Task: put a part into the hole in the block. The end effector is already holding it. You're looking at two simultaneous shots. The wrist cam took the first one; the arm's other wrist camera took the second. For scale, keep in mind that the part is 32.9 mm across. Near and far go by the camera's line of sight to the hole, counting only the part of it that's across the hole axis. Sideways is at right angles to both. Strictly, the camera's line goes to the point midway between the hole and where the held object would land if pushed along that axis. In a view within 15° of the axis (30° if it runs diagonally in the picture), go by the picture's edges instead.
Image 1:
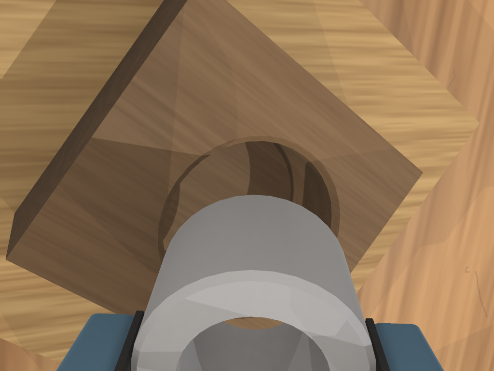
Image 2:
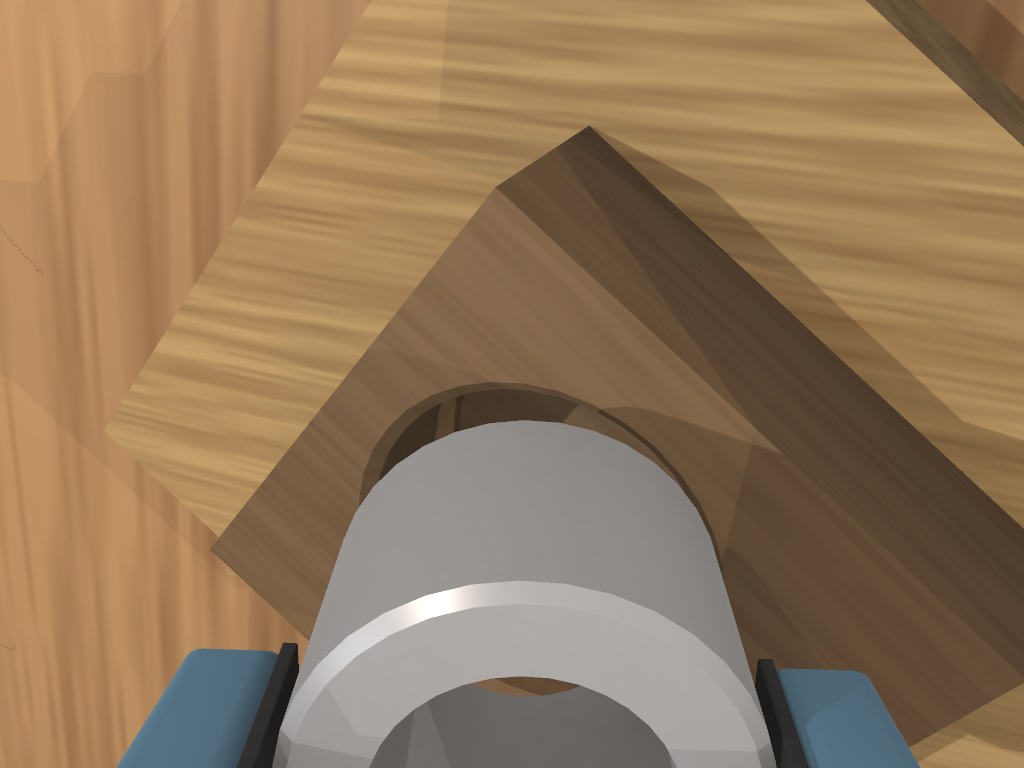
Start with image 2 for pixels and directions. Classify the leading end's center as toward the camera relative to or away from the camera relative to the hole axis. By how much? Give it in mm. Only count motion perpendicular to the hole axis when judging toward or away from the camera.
Toward, 6.0 mm

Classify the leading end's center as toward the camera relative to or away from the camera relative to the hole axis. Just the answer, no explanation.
Toward
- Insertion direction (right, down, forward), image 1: [-0.33, -0.26, 0.91]
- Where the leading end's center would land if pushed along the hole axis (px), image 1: x=234, y=255
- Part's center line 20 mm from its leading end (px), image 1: x=253, y=354
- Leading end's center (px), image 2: x=527, y=596
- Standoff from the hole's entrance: 11.4 mm
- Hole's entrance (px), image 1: x=254, y=231
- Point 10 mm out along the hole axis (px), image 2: x=490, y=619
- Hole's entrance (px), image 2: x=530, y=560
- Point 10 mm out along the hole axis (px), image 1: x=273, y=250
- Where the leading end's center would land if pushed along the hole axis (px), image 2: x=570, y=528

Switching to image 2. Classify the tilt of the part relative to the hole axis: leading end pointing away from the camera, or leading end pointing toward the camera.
Away
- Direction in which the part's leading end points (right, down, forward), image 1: [0.02, -0.36, 0.93]

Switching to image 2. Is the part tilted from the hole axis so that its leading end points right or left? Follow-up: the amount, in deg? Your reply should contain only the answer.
Left, 16°

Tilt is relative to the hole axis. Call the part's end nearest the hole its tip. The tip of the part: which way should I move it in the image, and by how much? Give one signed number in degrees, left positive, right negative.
-16°
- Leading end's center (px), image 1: x=254, y=280
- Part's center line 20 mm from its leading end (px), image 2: x=524, y=752
